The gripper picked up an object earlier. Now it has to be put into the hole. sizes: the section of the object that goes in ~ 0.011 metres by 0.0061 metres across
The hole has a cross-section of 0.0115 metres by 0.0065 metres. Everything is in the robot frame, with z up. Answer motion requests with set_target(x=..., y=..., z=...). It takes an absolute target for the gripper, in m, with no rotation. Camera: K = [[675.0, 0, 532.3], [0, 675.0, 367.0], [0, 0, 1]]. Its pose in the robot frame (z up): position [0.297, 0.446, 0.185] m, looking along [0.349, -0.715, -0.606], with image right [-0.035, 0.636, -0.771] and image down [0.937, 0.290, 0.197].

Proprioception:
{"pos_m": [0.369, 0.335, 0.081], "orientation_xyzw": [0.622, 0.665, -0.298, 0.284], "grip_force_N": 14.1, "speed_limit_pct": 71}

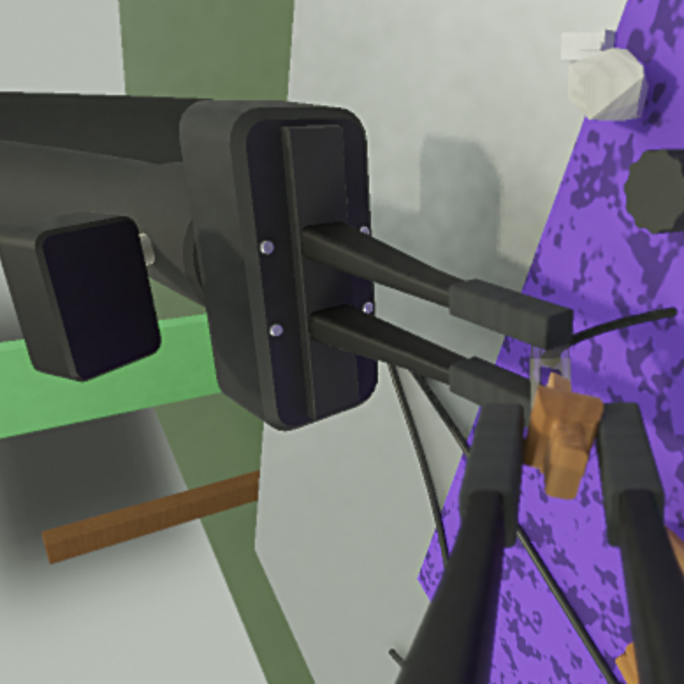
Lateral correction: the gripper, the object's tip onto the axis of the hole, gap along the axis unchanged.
set_target(x=0.370, y=0.334, z=0.082)
